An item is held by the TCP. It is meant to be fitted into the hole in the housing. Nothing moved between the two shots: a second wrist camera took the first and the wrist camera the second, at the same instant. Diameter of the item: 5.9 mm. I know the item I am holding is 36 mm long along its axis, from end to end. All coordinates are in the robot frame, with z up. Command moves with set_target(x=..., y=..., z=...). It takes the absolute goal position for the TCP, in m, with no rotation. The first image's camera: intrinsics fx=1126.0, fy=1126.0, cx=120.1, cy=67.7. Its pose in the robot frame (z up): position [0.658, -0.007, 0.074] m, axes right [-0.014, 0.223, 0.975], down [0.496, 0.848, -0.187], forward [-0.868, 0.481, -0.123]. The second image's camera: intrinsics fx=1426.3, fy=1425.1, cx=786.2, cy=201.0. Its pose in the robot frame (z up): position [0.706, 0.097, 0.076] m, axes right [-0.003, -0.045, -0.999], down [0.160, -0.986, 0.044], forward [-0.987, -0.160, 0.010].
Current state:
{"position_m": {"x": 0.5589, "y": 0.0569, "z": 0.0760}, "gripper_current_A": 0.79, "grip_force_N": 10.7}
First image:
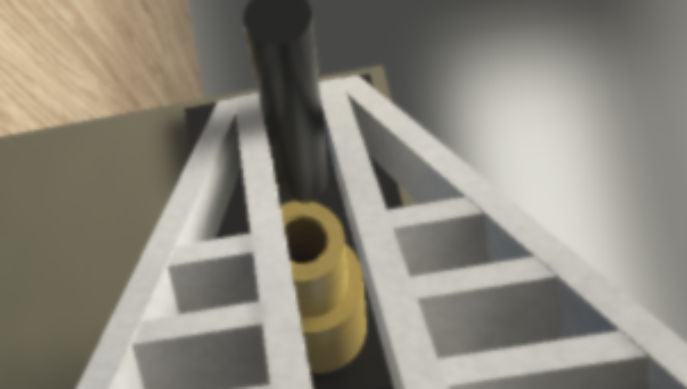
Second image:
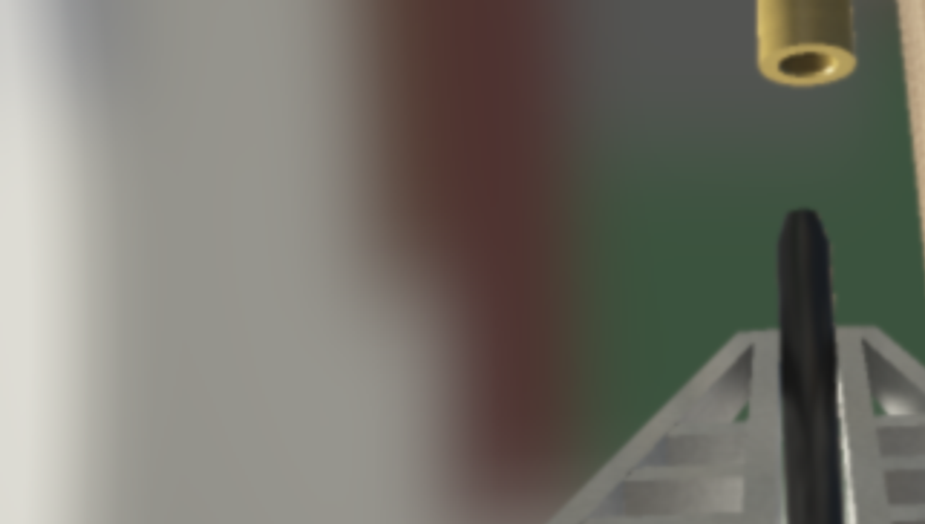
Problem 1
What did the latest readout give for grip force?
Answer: 10.7 N
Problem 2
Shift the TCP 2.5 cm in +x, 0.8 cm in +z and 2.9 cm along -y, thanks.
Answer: set_target(x=0.5839, y=0.0279, z=0.0840)
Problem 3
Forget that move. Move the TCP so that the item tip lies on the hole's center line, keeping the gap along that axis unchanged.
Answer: set_target(x=0.5575, y=0.0561, z=0.0746)
